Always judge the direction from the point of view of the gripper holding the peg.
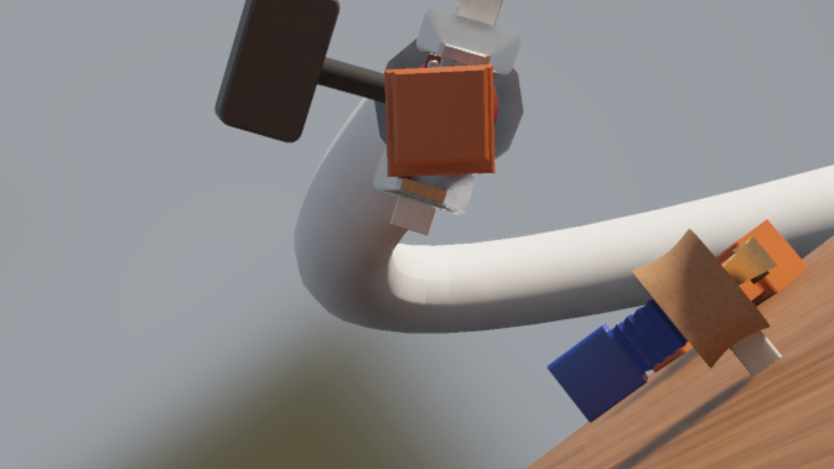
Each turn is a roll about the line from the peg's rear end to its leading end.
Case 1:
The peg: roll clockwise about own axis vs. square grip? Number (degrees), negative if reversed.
19
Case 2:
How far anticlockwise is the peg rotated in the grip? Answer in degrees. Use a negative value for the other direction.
-19
